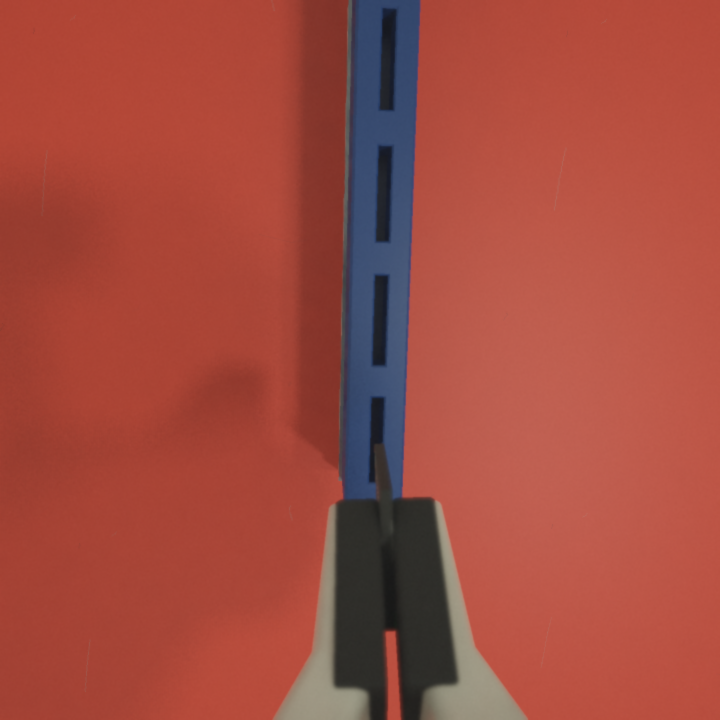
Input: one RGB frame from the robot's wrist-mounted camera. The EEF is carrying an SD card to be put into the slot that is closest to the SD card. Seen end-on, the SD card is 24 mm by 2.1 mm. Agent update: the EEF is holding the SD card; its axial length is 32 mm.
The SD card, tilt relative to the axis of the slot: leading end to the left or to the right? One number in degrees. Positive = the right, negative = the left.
2
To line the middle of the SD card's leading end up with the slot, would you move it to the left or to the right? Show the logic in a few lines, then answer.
Leading end at (381, 497), slot at (376, 440)
Gap along the axis ≈ 42.9 mm
Pushed straight in, it lands at (367, 442)
Its miss has a component of 9.3 px to the left
Scale that way ≈ 3.43 px/mm
Offset = 9.3 / 3.43 = 2.7 mm
=> Right
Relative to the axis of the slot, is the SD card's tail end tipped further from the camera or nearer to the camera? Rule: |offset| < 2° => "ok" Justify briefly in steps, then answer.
Leading end at (381, 497)
30 mm back along its center line: (387, 556)
If it were straight, that would be at (397, 564)
The difference has a component of 10.6 px nearer to the camera
At about 5.64 px/mm, that's 10.6 / 5.64 = 1.9 mm
Its tail end leans asin(1.9 / 30) = 4° that way, so its leading end points further from the camera
=> Nearer
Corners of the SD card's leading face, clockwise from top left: (374, 443), (384, 443), (387, 550), (377, 551)
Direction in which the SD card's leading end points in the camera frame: [0.00, -0.09, 1.00]
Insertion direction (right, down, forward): [-0.06, -0.14, 0.99]
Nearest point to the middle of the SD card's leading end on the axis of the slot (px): (393, 495)
